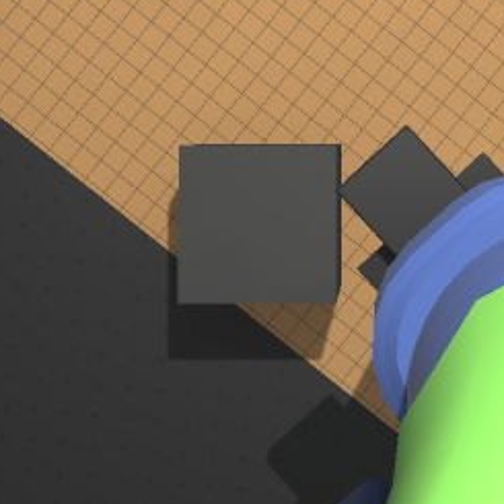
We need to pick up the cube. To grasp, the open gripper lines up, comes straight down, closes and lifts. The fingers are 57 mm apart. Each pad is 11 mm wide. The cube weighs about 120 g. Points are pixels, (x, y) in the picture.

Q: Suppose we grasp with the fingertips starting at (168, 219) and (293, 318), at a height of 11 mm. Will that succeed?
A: No.
